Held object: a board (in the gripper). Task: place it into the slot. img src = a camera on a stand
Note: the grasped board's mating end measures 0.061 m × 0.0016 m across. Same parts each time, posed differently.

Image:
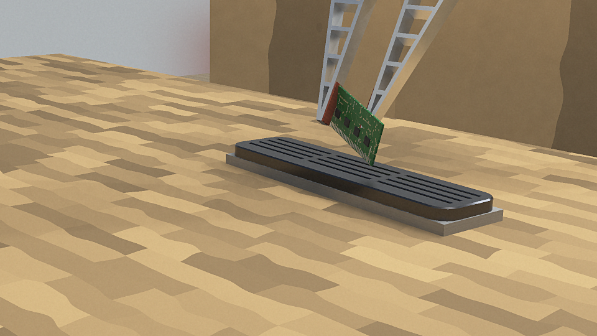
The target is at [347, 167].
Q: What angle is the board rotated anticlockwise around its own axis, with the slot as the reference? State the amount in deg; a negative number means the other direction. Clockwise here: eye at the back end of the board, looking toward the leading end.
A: -12.7
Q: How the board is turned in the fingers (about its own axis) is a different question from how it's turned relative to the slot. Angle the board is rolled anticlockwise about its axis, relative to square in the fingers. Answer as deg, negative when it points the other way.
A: -25.6
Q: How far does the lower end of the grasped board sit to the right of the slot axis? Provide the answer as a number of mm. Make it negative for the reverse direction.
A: +1
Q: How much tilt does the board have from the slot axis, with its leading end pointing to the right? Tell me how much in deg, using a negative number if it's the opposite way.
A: -11.4

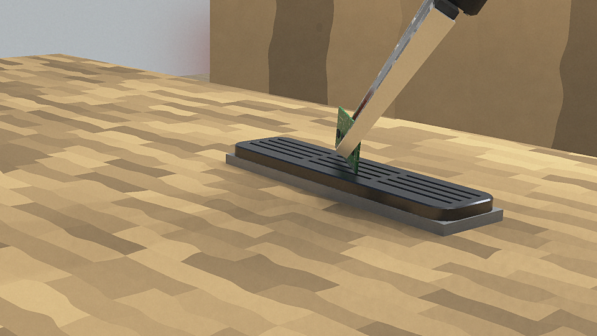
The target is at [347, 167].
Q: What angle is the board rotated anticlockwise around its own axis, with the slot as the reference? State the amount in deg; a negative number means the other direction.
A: -29.4
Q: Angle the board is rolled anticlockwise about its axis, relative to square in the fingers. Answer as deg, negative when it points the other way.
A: +17.7
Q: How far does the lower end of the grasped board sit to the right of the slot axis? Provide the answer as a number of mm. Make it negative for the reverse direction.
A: -2
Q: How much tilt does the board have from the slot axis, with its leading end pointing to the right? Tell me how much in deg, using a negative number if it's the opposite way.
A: -3.0

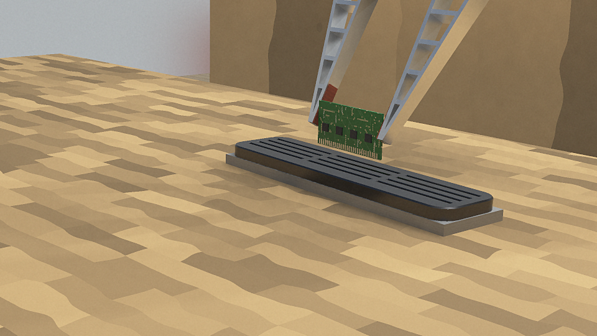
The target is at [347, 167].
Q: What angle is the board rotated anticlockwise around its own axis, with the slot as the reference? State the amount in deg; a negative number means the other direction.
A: 0.0
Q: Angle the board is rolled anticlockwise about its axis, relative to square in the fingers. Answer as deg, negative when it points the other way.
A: 0.0
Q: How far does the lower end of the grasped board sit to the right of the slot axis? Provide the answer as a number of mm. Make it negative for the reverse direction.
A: 0
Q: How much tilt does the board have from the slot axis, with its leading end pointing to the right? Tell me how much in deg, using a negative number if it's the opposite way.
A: 0.0

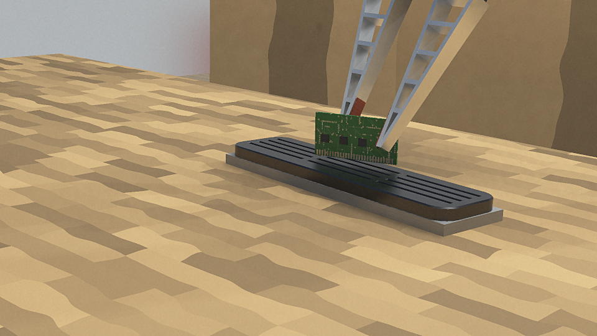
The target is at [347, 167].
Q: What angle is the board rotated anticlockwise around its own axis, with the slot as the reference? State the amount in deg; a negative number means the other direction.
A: +22.8
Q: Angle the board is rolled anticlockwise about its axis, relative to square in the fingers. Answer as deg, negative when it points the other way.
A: +22.9
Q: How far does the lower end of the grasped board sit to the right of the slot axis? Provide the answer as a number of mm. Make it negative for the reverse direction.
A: +5
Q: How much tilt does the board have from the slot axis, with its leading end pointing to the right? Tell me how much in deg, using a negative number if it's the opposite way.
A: +0.5

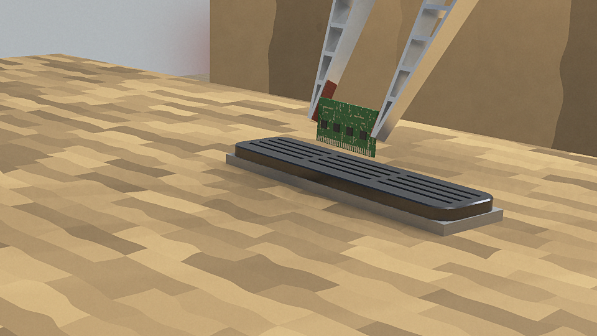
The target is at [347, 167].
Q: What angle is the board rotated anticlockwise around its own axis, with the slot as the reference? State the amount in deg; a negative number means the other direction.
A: -4.5
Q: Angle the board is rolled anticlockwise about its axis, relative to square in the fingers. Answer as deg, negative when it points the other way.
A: 0.0
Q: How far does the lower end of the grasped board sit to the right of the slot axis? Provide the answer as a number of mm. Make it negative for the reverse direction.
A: -3
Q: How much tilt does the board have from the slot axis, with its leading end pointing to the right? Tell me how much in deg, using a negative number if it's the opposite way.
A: -2.1

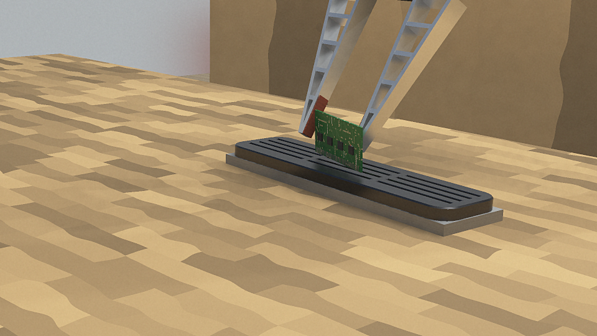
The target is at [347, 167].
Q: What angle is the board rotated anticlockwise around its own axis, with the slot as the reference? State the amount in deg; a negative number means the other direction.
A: -12.3
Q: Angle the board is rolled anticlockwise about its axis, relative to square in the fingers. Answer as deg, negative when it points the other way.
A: -12.3
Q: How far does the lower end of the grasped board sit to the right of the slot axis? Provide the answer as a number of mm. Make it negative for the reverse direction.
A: -7
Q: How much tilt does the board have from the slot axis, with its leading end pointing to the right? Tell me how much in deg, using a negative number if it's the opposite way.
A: +2.2

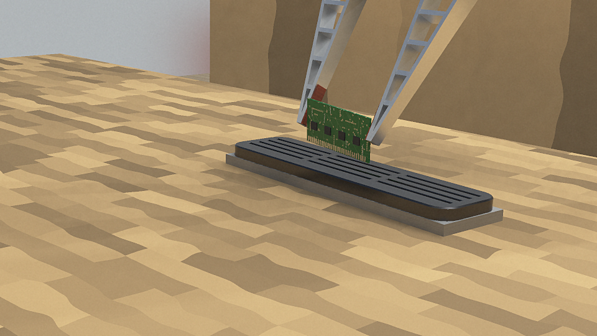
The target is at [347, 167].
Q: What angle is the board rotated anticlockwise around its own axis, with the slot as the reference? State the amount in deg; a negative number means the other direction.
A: 0.0
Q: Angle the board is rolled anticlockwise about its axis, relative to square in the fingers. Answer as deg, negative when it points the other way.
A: -0.2
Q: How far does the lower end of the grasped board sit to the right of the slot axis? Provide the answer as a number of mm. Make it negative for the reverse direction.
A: -8
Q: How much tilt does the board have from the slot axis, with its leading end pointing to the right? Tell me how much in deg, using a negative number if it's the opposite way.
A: +0.6

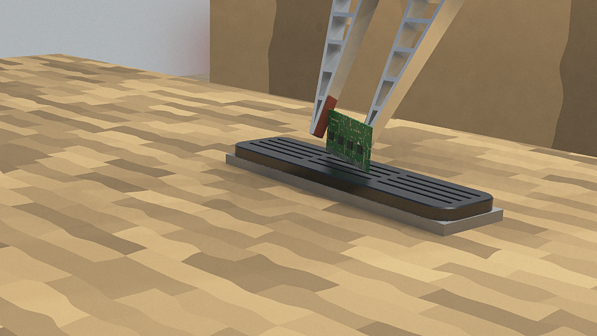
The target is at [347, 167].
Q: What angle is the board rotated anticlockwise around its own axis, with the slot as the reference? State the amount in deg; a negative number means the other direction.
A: -15.4
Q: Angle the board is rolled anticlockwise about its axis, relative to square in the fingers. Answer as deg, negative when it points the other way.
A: -15.3
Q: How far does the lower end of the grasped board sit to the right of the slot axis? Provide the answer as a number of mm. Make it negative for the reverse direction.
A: -1
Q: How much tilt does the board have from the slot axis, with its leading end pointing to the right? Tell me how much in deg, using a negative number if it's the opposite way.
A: -1.9
